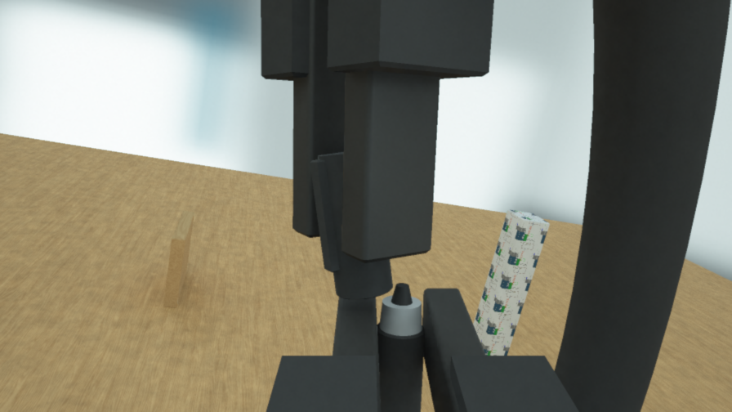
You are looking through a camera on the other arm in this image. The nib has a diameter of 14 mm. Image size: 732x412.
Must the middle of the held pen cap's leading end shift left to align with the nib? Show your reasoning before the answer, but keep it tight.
Leading end at (364, 290), nib at (402, 285)
Gap along the axis ≈ 1.4 mm
Pushed straight on, it lands at (364, 294)
Its miss has a component of 37.6 px left
Scale that way ≈ 3.22 px/mm
Offset = 37.6 / 3.22 = 11.7 mm
So: No
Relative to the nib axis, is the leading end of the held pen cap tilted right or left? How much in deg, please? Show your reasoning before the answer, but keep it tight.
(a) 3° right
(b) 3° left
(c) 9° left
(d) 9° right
Leading end at (364, 290)
10 mm back along its center line: (360, 257)
If it were straight, that would be at (365, 257)
The difference has a component of 5.0 px left
At about 3.35 px/mm, that's 5.0 / 3.35 = 1.5 mm
Its tail end leans asin(1.5 / 10) = 9° that way, so its leading end points right
So: d
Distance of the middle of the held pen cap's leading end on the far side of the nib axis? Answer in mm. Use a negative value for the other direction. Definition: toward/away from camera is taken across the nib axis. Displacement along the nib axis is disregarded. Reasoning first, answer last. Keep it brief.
Leading end at (364, 290), nib at (402, 285)
Gap along the axis ≈ 1.4 mm
Pushed straight on, it lands at (364, 294)
Its miss has a component of 11.3 px closer to the camera
Scale that way ≈ 1.09 px/mm
Offset = 11.3 / 1.09 = 10.4 mm
So: -10.4
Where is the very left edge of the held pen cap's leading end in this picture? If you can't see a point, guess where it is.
(336, 292)
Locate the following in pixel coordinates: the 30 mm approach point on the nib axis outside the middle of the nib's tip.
(406, 192)
